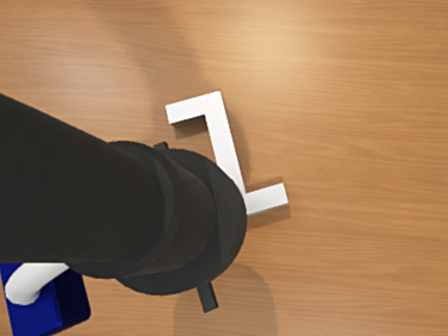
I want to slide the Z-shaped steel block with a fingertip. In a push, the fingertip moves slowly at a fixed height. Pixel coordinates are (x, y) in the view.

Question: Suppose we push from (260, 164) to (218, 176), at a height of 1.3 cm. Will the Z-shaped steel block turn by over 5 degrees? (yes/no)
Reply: yes
